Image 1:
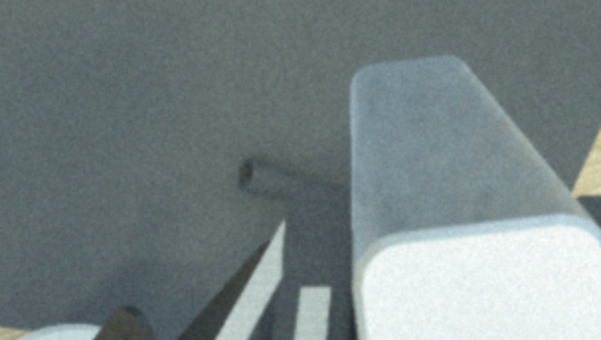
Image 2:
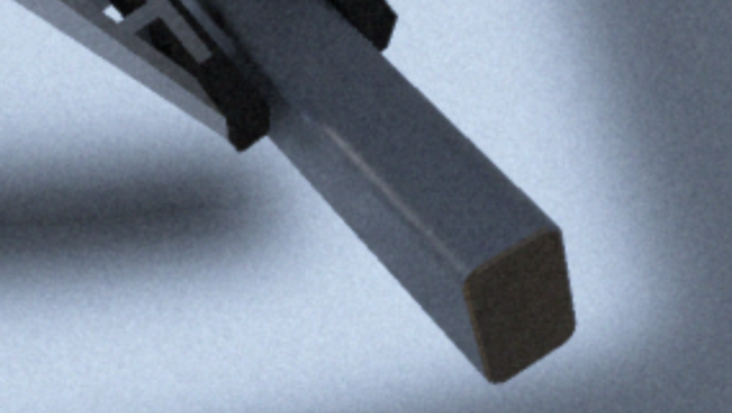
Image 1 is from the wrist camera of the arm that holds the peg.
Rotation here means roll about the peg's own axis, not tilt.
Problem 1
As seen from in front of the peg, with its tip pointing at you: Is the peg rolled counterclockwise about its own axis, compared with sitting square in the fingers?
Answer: No
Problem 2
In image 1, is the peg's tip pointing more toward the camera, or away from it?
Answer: Away
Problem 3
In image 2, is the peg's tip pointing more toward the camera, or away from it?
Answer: Toward
